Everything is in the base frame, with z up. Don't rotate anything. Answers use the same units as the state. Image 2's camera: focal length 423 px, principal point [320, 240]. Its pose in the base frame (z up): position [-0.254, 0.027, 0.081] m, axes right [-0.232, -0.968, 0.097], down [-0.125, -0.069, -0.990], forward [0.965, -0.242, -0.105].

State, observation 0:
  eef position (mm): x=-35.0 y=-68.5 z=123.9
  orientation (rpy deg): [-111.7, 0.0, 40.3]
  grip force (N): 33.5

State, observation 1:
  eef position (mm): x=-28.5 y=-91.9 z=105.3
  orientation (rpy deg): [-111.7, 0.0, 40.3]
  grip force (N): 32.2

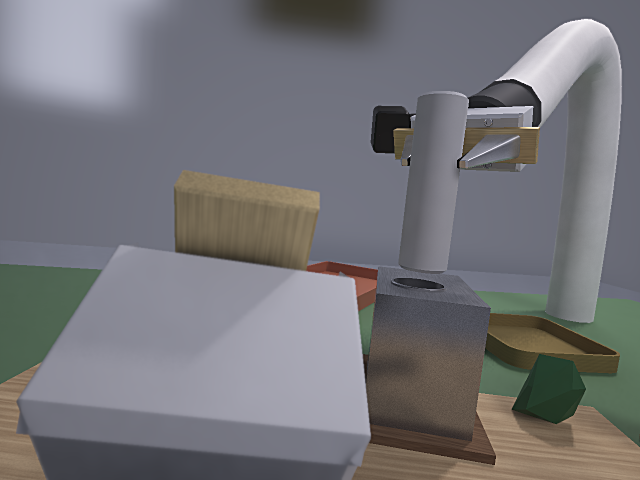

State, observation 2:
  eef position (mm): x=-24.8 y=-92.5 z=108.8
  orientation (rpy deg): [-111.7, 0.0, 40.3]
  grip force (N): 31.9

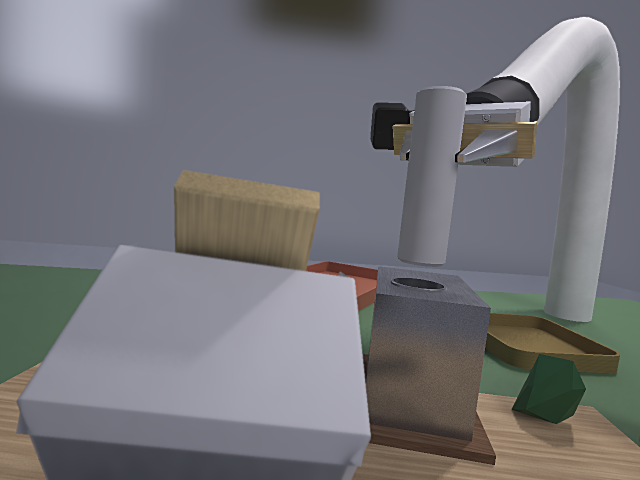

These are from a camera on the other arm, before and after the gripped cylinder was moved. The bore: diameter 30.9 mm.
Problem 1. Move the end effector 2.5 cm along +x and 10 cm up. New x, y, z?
x=0.2 y=-92.5 z=208.8
